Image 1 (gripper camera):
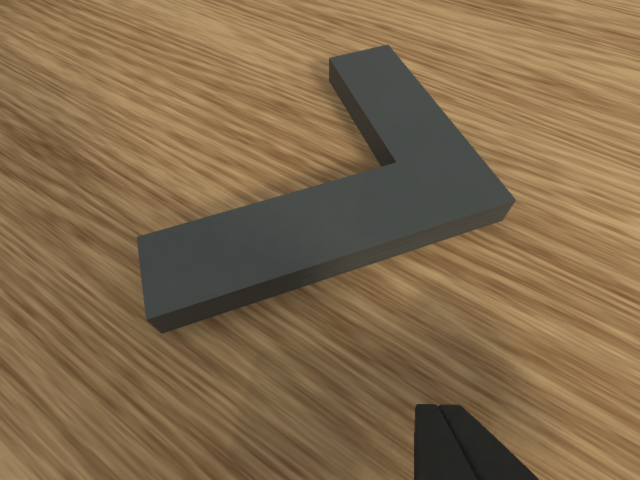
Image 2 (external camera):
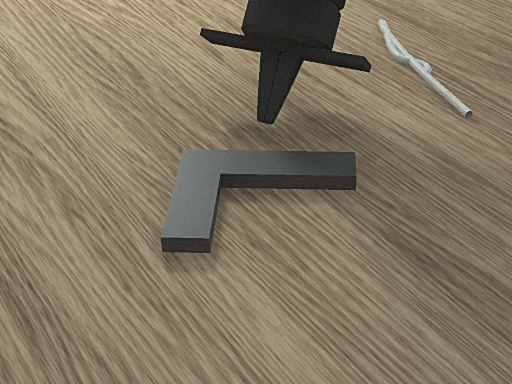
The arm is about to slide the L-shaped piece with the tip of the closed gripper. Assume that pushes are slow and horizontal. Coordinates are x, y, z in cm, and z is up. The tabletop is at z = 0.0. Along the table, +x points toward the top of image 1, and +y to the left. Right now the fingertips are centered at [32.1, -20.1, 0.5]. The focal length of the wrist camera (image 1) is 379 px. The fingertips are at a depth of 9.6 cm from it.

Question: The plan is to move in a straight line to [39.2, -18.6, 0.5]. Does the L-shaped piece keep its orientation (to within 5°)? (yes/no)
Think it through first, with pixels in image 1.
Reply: The push goes from [437, 414] to [362, 198].
In image 1, it goes mostly up.
The center of mass is at [355, 177].
The push's line passes through the center of mass.
Pushing up, through the center of mass, slides it with almost no turn.
Answer: yes
